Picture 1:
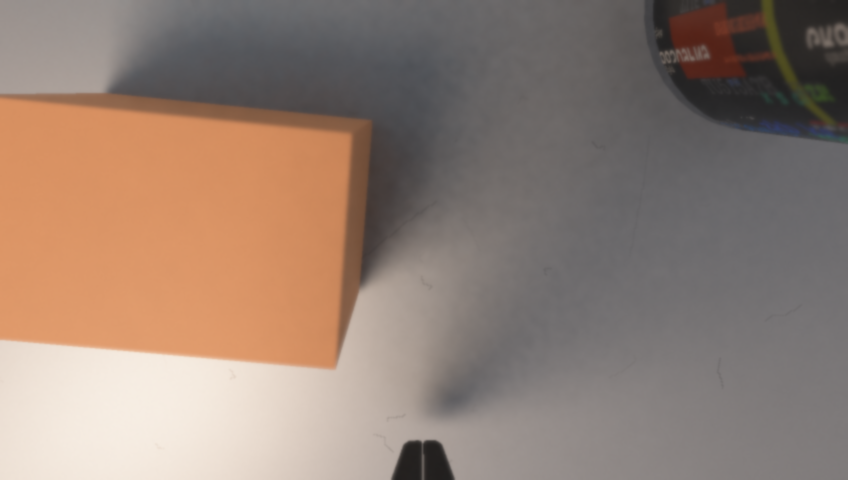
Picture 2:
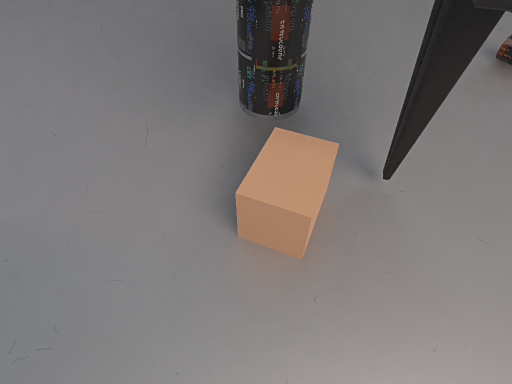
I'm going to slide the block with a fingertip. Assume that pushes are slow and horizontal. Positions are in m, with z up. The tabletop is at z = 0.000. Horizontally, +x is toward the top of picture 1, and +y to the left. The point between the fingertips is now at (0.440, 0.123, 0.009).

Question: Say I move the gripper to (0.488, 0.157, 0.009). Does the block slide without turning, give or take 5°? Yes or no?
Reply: No

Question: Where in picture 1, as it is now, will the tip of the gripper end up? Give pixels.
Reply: (260, 246)

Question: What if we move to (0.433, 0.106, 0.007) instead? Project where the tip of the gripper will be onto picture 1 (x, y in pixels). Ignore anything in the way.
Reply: (492, 469)
